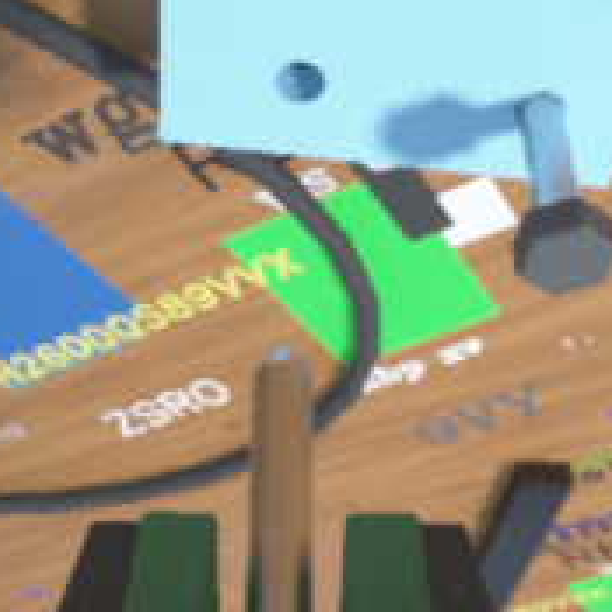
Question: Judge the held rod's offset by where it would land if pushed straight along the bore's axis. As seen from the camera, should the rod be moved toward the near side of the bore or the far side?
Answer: far
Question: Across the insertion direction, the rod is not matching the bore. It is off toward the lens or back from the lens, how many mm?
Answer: Toward the lens, 0.9 mm.
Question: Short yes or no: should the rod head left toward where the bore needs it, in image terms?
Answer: No
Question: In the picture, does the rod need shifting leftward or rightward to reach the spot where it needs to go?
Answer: It needs shifting rightward.
